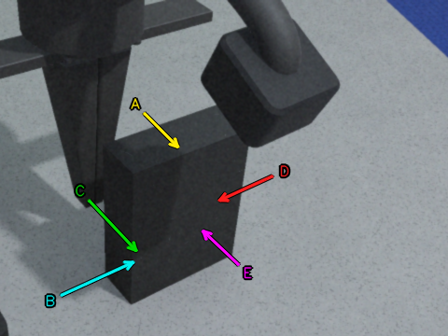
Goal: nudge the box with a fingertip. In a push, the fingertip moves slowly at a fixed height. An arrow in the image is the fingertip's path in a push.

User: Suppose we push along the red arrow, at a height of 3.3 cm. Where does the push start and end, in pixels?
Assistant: From (272, 176) to (219, 200)

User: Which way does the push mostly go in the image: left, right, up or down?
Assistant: left

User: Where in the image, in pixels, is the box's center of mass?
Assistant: (174, 205)

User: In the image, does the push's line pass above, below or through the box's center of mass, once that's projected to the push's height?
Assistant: Through it

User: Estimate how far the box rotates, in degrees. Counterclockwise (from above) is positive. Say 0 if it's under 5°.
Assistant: 0
